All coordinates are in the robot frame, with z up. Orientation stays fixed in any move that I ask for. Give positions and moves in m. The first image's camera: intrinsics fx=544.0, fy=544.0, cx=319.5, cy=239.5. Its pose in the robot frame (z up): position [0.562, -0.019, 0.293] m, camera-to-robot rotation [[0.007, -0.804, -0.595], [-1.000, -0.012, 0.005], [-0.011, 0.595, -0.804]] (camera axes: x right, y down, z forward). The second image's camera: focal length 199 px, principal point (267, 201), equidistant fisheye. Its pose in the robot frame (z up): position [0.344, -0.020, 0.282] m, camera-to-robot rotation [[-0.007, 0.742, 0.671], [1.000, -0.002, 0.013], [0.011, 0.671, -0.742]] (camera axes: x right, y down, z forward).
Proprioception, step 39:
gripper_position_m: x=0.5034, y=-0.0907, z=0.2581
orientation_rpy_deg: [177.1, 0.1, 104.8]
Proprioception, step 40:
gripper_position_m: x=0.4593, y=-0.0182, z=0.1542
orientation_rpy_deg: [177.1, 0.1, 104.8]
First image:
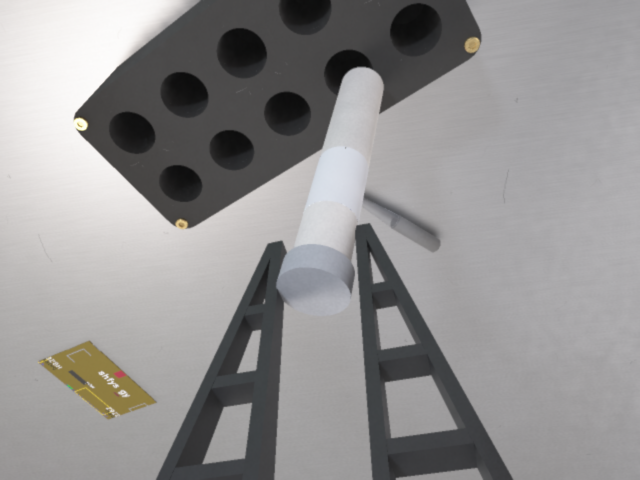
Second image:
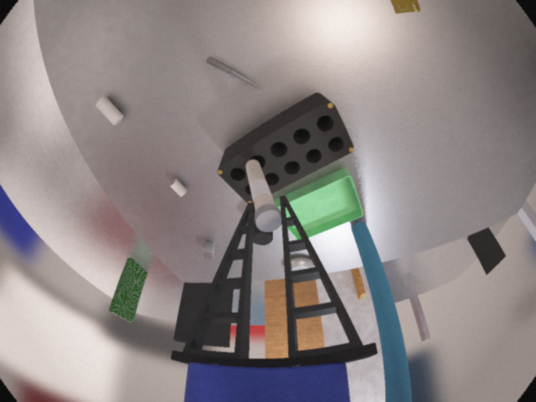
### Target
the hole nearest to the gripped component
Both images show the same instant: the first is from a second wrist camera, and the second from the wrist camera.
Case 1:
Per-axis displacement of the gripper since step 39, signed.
x=-0.0441, y=0.0725, z=-0.1039
